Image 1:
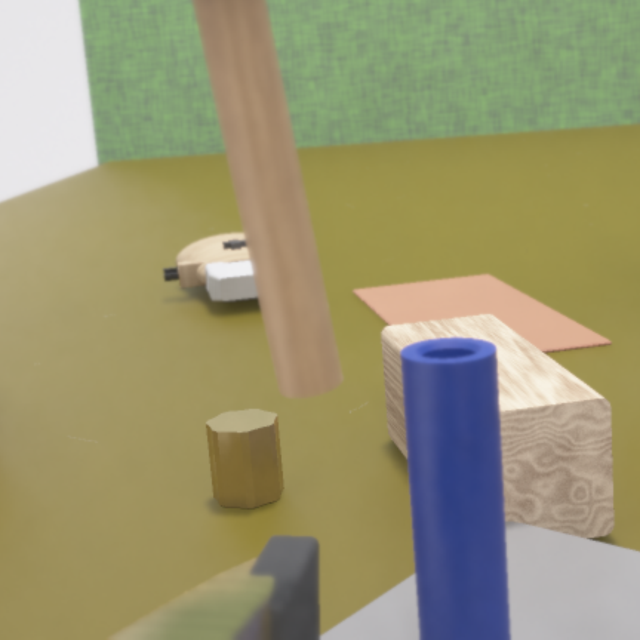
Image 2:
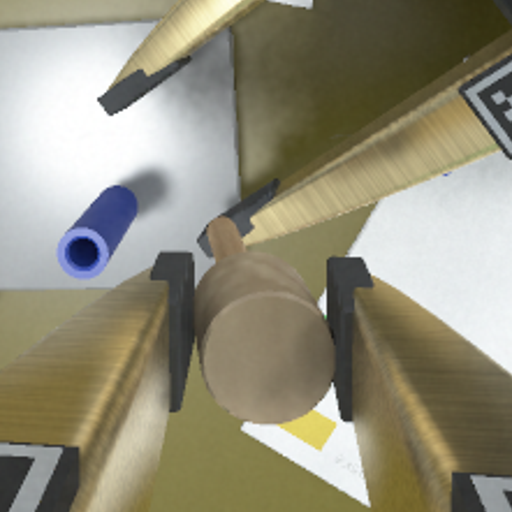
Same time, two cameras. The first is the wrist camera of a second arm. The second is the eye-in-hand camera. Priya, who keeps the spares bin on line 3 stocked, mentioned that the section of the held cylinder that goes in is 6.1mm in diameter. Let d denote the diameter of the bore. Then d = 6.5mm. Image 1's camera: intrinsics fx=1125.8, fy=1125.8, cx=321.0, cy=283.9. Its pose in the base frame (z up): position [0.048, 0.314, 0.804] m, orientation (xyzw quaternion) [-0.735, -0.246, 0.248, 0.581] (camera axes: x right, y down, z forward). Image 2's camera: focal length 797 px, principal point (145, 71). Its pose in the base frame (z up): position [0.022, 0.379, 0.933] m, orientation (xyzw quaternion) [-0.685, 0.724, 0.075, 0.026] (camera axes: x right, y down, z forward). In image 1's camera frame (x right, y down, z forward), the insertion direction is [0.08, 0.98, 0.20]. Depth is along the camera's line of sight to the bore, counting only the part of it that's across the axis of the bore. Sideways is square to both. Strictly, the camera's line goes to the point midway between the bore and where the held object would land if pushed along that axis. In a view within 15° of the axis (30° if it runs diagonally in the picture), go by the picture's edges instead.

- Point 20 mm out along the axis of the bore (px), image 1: (438, 180)
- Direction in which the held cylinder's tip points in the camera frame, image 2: [-0.01, -0.09, 1.00]
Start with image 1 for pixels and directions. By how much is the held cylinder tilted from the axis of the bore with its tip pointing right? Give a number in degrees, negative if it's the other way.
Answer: 6
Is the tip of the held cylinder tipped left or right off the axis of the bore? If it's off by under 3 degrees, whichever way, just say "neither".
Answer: Right
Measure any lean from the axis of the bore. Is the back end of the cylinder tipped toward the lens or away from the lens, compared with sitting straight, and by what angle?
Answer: Toward the lens, 6°
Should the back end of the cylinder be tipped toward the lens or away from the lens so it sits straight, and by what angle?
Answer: Away from the lens, 6°
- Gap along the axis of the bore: 5.1 mm
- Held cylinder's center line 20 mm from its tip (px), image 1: (267, 178)
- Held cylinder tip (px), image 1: (311, 384)
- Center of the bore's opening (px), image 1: (448, 349)
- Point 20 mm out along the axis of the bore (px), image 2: (59, 285)
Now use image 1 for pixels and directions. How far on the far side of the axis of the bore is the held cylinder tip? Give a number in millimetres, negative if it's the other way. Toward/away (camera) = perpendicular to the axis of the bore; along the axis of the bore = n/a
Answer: -27.2
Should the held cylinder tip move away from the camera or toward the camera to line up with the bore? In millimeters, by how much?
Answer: 27.2 mm away
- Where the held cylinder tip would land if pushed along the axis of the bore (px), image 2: (223, 224)
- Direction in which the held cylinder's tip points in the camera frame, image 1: [0.19, 0.94, 0.30]
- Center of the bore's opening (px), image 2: (82, 253)
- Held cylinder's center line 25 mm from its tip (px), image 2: (237, 273)
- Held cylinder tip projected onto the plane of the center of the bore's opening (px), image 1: (315, 435)
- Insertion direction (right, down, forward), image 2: [0.14, -0.07, 0.99]
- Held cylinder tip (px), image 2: (221, 231)
